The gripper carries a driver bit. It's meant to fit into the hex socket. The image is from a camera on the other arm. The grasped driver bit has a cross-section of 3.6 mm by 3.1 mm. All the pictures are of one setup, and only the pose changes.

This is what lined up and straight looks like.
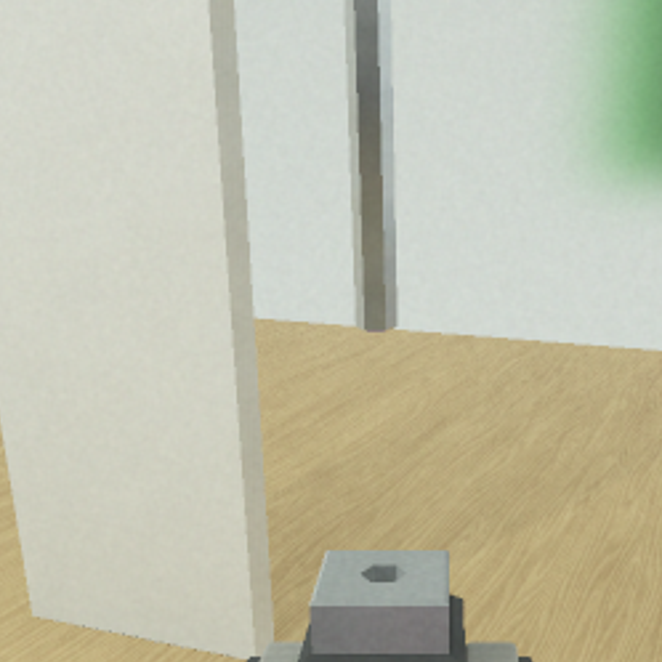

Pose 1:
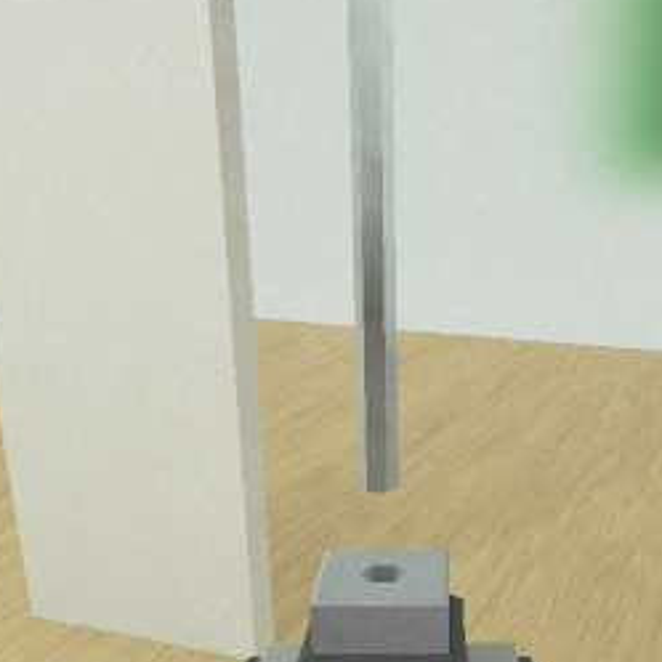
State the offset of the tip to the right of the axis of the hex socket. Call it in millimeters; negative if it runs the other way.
0
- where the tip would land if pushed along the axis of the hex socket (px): (381, 581)

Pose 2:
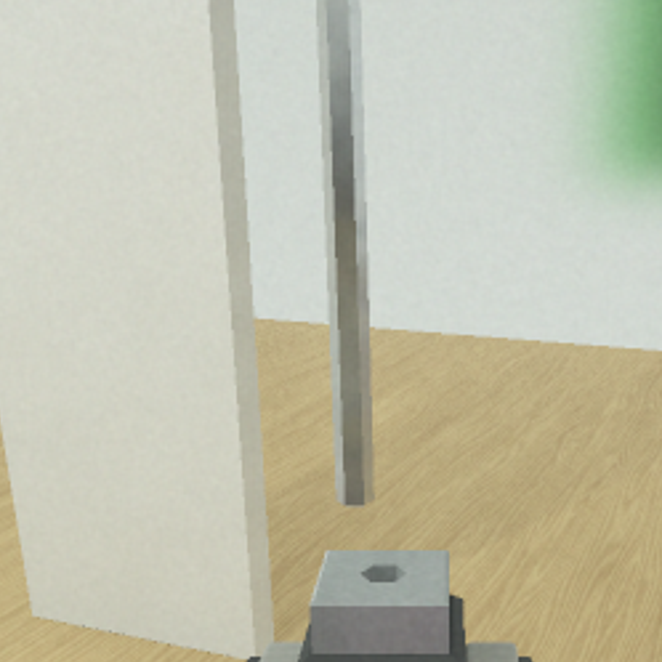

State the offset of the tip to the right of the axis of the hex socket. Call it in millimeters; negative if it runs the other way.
-2
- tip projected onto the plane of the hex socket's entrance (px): (357, 564)

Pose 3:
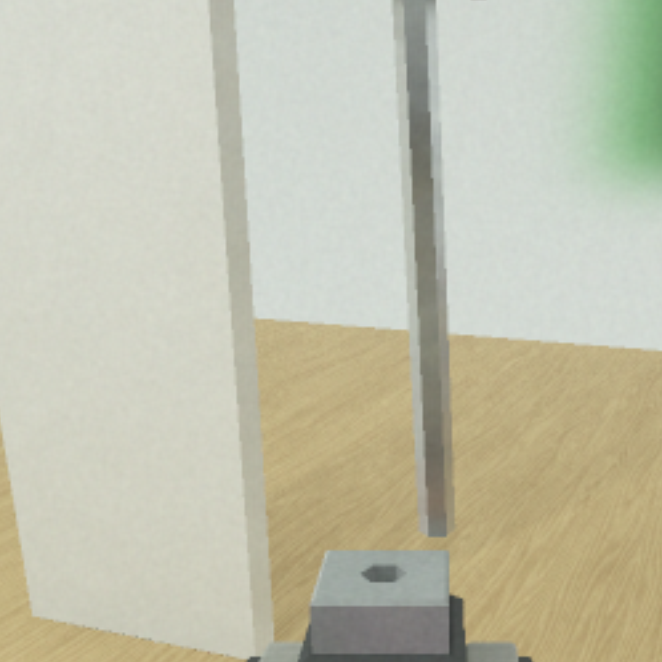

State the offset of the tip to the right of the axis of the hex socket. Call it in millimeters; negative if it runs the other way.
5
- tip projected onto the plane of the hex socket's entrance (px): (437, 553)

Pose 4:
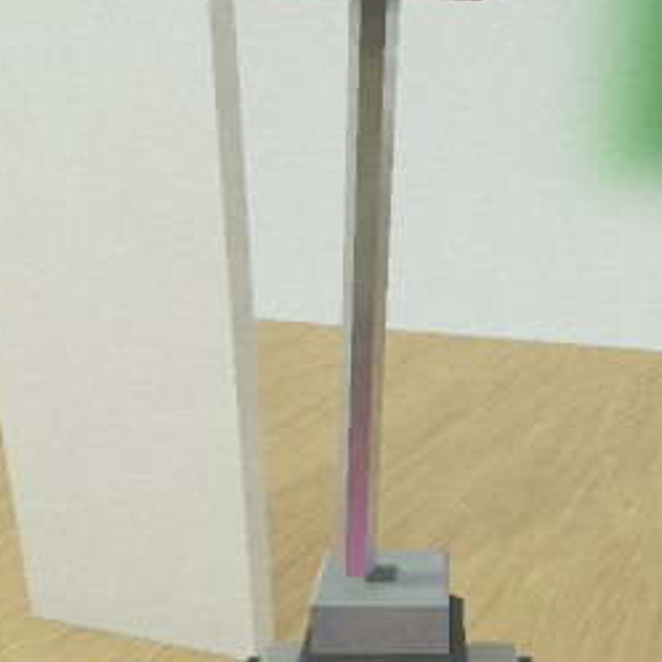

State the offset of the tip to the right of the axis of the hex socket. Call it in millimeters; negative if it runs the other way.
-3
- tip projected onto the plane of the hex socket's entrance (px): (356, 582)

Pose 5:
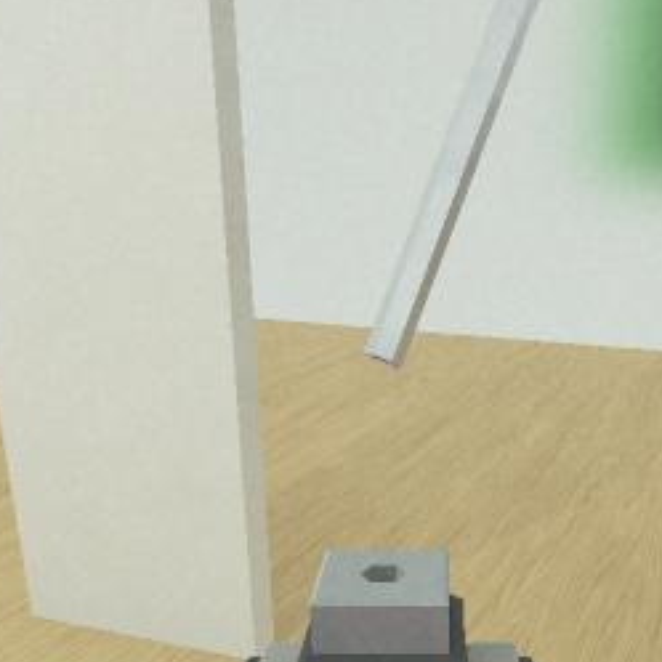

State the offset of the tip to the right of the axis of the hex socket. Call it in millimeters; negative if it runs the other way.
0
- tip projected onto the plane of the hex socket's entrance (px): (386, 567)
